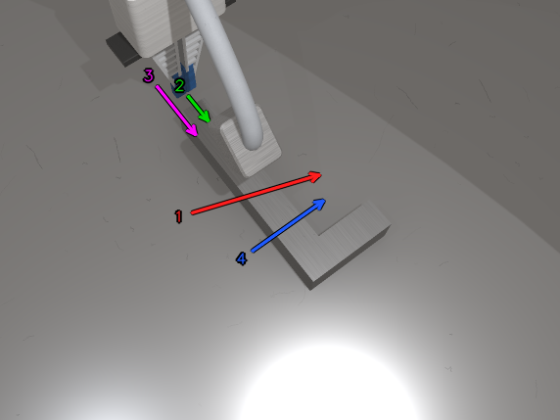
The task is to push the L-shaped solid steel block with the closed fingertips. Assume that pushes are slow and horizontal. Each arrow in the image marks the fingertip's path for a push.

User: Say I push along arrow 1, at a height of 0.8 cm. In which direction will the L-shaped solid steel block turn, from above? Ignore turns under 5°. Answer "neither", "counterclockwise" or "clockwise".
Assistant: clockwise
